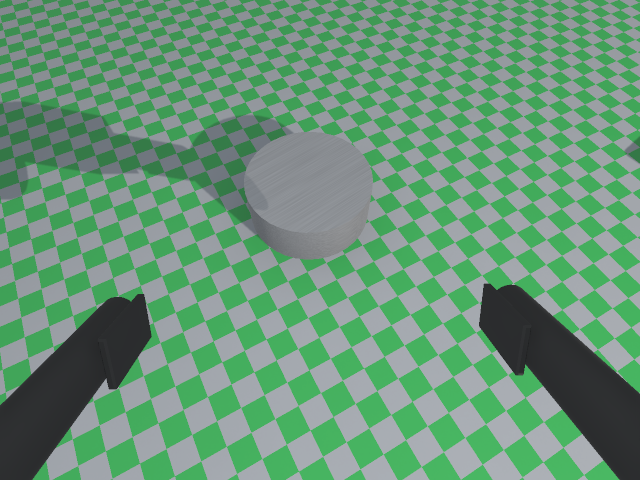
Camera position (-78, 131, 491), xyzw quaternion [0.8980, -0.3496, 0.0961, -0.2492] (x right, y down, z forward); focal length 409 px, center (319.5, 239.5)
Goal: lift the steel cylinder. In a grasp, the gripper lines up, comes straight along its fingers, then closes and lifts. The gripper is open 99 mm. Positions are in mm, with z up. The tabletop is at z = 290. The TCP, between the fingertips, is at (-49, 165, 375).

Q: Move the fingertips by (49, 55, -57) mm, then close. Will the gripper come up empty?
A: Yes.

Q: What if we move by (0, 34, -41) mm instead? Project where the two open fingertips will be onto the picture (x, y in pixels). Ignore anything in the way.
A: (141, 292) and (380, 285)

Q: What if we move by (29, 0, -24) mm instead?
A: (240, 289) and (504, 281)
